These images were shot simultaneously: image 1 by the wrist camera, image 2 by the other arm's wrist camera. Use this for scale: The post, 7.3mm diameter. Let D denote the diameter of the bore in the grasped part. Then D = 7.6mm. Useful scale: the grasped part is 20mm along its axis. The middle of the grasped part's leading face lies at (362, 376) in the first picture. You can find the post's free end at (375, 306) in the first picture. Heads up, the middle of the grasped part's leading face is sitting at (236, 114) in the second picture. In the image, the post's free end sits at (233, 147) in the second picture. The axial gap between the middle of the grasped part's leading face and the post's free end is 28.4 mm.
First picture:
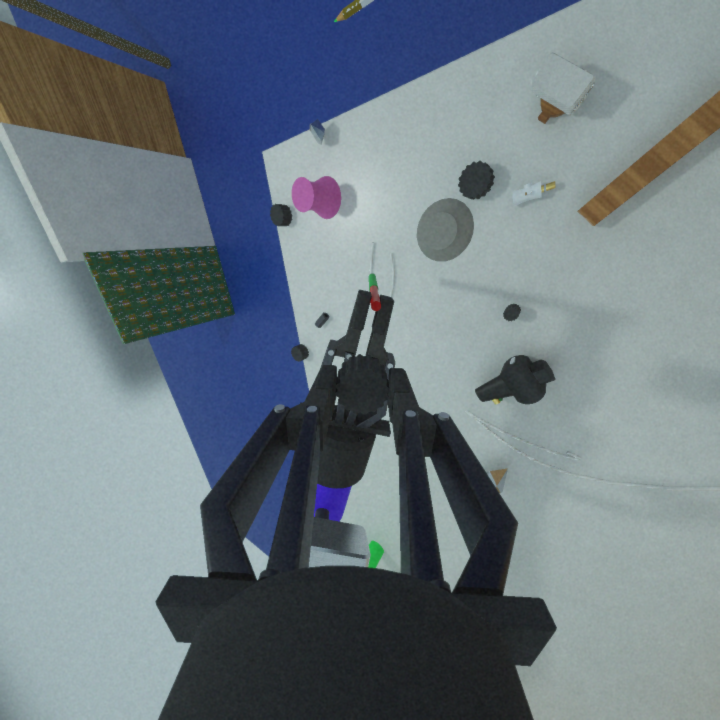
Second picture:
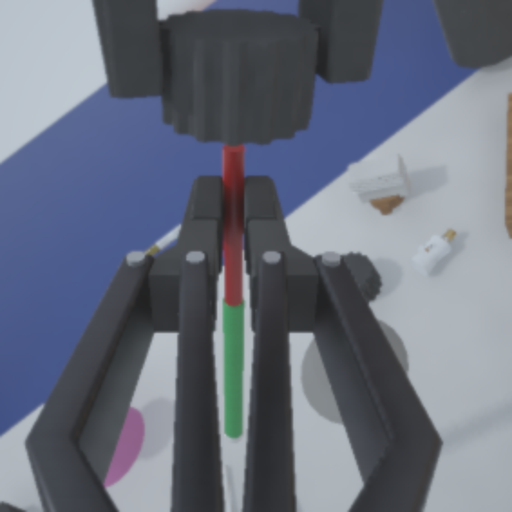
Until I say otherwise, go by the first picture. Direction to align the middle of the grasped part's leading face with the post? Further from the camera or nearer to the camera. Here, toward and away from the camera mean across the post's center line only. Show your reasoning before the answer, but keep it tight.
The first picture: leading end at (362, 376), post at (375, 306)
The second picture: leading end at (236, 114), post at (233, 147)
Let g be the gap along the axis, d the offset away from the first picture's camera, and s the offset to the right in the first picture
s ≈ -10.6 mm
In the first picture it looks 44.9 mm out along the axis: 0.24 g + 0.97 d + 0.11 s = 44.9
In the second picture it looks 7.4 mm out along the axis: 0.9 g - 0.42 d + 0.11 s = 7.4
Solving: g = 28.4 mm, d = 40.5 mm
Answer: nearer
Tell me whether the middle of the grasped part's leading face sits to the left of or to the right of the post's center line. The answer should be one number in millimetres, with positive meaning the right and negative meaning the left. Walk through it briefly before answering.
Leading end at (362, 376), post at (375, 306)
Gap along the axis ≈ 28.4 mm
Pushed straight on, it lands at (362, 359)
Its miss has a component of 14.3 px to the left
Scale that way ≈ 1.35 px/mm
Offset = 14.3 / 1.35 = 10.6 mm
Answer: -10.6
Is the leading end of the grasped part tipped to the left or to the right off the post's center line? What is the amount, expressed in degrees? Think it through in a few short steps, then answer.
Leading end at (362, 376)
10 mm back along its center line: (362, 383)
If it were straight, that would be at (361, 383)
The difference has a component of 0.4 px to the right
At about 1.55 px/mm, that's 0.4 / 1.55 = 0.3 mm
Its rear end leans asin(0.3 / 10) = 2° that way, so its leading end points to the left
Answer: 2° left
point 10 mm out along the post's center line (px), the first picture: (376, 309)
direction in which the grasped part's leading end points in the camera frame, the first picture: [0.01, -0.43, 0.90]
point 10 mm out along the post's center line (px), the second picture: (233, 119)
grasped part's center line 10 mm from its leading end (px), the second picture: (237, 70)
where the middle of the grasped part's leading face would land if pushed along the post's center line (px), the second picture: (236, 219)
